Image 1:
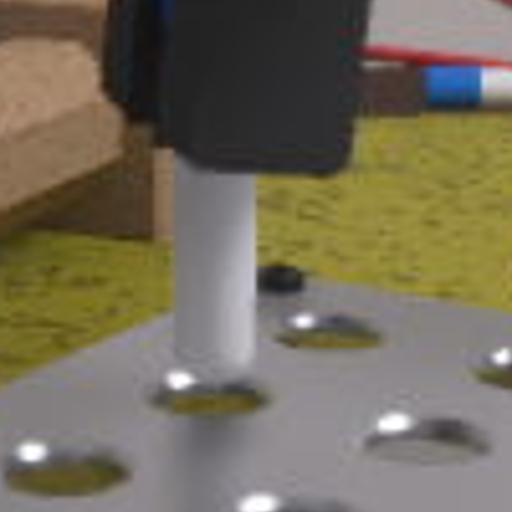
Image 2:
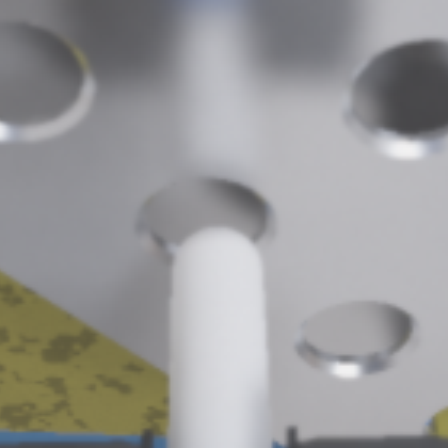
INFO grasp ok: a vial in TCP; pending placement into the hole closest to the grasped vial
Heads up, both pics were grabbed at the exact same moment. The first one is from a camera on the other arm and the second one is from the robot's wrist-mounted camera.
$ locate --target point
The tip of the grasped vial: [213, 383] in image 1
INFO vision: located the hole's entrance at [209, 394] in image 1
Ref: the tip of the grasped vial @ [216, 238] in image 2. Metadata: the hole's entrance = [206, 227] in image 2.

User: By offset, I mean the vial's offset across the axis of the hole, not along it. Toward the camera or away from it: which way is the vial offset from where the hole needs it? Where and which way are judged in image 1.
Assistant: Toward

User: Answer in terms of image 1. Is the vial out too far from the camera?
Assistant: No

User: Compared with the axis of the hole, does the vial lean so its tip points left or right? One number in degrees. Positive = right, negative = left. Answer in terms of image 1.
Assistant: 0
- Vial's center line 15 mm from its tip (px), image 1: [213, 244]
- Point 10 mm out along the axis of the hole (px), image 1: [210, 302]
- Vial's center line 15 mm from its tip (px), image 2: [218, 370]
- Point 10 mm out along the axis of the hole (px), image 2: [206, 310]
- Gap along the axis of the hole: 1.5 mm
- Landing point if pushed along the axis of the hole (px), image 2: [216, 226]
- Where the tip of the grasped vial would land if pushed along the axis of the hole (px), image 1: [213, 397]
